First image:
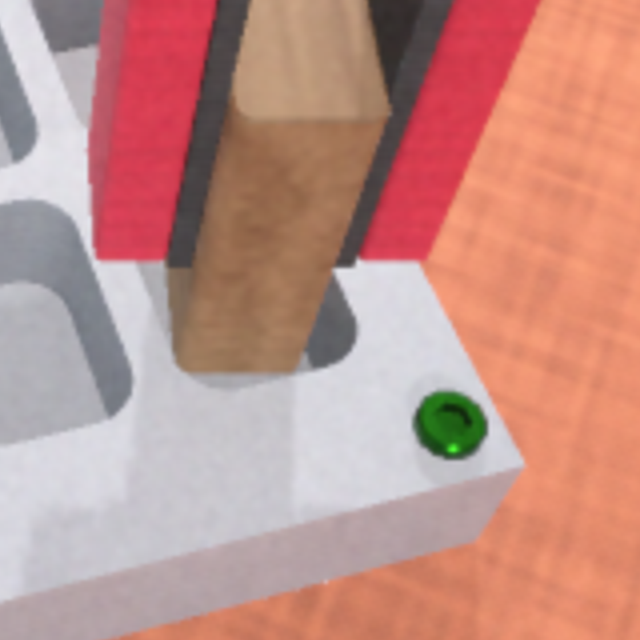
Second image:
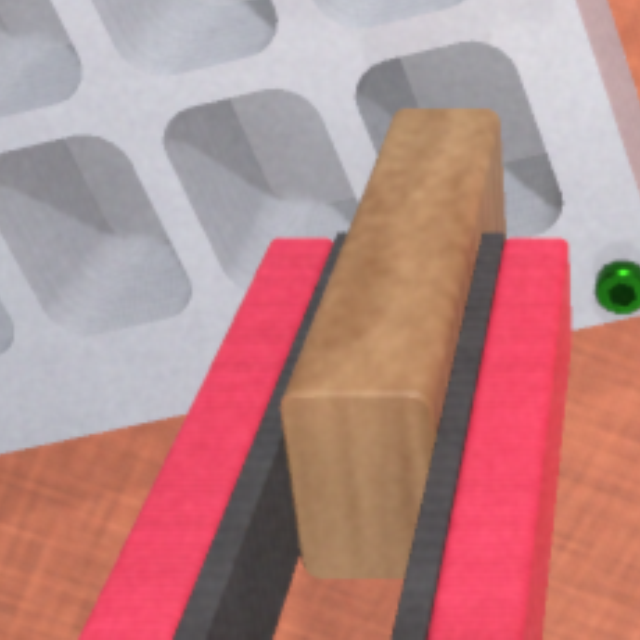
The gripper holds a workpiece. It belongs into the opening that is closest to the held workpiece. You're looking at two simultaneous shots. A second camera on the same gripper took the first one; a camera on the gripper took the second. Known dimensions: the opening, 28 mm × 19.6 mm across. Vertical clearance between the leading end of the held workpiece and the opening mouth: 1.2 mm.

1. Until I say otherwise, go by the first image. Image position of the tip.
(227, 287)
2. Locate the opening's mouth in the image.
(233, 265)
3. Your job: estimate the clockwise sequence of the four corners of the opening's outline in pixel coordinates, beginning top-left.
(102, 181), (270, 143), (374, 355), (191, 400)
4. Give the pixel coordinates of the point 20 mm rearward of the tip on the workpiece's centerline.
(258, 170)
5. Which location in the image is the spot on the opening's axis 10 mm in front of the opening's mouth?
(247, 209)
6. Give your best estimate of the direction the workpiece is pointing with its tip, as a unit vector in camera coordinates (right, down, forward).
[0.00, 0.59, 0.81]
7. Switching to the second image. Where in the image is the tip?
(451, 182)
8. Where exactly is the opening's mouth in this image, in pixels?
(460, 151)
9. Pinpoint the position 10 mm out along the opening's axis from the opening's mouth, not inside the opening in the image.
(445, 207)
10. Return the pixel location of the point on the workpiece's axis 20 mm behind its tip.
(415, 309)
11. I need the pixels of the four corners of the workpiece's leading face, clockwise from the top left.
(391, 106), (500, 106), (508, 254), (404, 254)
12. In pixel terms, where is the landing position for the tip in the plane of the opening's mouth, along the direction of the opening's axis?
(453, 176)
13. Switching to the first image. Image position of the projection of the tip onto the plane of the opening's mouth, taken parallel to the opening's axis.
(225, 293)
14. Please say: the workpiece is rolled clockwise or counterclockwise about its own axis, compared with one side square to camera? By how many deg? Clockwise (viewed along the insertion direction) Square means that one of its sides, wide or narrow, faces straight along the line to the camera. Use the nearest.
18° counterclockwise
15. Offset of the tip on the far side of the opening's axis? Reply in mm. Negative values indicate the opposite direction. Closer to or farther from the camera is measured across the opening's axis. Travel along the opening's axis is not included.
-3.7
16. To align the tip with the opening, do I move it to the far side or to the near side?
Far side
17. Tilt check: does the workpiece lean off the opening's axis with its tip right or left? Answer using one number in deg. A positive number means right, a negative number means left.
0
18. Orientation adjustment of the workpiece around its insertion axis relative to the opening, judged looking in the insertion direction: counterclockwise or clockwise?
counterclockwise
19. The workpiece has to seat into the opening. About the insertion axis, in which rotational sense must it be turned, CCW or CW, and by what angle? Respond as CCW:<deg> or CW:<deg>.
CCW:15
